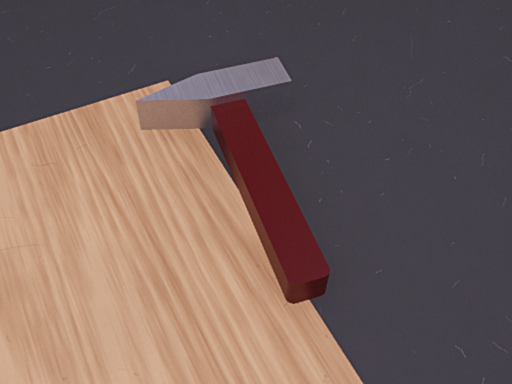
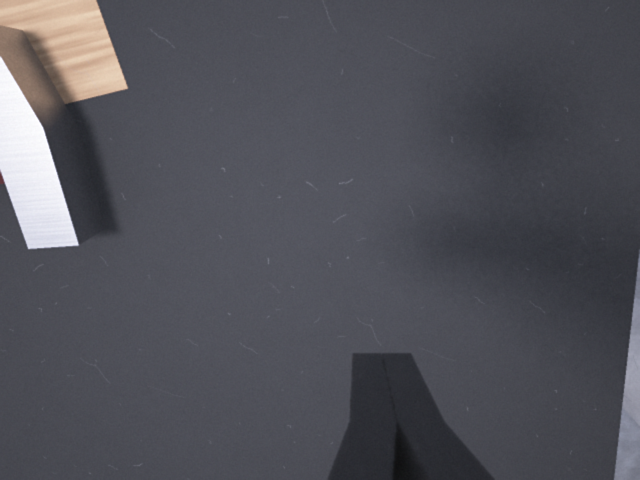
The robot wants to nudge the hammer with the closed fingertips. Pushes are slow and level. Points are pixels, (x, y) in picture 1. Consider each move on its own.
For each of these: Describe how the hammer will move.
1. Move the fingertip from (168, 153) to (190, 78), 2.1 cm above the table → It slides, and turns clockwise by about 35° (seen from above).
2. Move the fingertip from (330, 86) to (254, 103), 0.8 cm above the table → It slides along with almost no turn.
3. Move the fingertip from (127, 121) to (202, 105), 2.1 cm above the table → It slides, and turns clockwise by about 10° (seen from above).
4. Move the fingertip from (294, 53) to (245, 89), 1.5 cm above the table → It slides, and turns clockwise by about 15° (seen from above).
